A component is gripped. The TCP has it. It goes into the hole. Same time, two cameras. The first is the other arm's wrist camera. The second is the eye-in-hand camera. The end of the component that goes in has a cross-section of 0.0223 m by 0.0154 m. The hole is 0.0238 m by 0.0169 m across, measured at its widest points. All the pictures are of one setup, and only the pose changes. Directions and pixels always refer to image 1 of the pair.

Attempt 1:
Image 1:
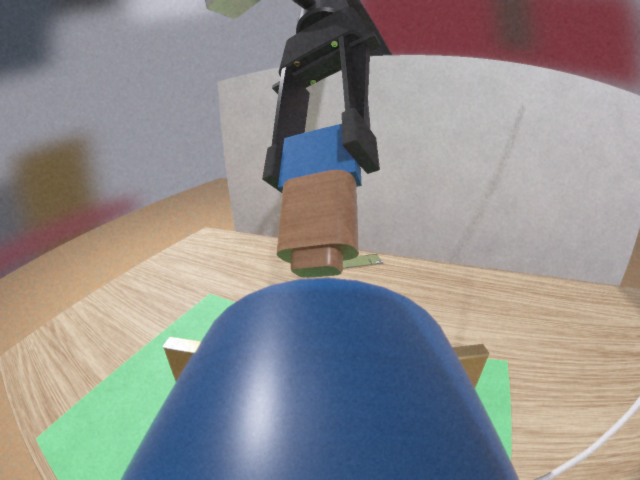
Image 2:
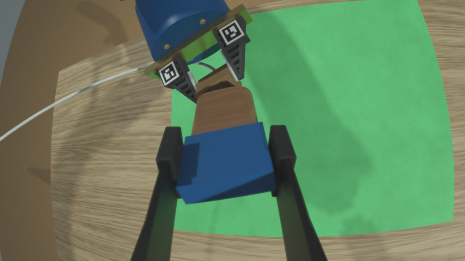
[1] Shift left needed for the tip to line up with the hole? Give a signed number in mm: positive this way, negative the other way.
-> -5
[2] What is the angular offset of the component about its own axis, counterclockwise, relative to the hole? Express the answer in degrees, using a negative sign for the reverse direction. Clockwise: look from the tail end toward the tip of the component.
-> -19.8
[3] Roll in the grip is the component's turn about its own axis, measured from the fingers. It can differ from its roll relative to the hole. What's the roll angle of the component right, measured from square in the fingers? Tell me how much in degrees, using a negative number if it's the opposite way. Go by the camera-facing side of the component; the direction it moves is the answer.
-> 12.7
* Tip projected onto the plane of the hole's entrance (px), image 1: [315, 291]
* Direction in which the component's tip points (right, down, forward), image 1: [-0.03, 0.92, -0.40]
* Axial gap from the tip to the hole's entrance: 9 mm

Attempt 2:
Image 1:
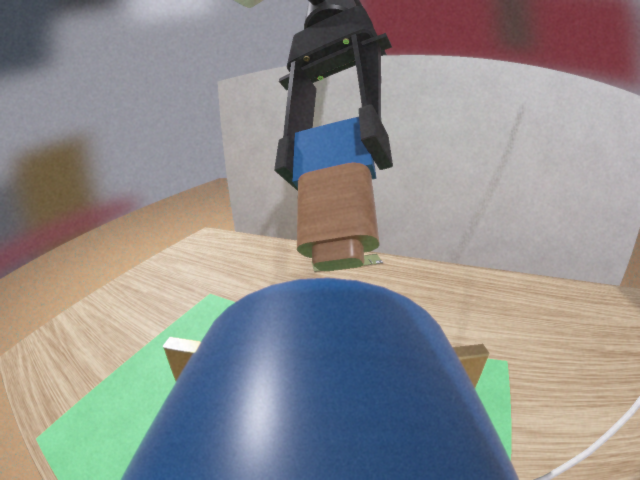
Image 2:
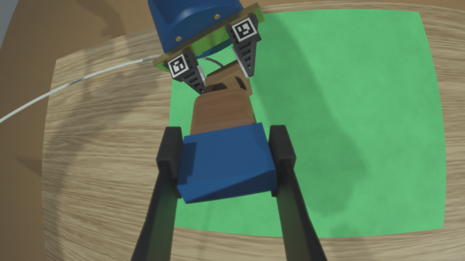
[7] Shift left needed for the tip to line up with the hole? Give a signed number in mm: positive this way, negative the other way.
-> 5
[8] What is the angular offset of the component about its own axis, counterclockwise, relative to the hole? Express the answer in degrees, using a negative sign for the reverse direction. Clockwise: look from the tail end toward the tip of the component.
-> -18.7
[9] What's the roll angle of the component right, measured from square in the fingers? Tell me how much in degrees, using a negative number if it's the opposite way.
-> 9.9
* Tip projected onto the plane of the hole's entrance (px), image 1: [338, 290]
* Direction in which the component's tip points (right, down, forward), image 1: [0.02, 0.92, -0.40]
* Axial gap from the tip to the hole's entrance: 12 mm
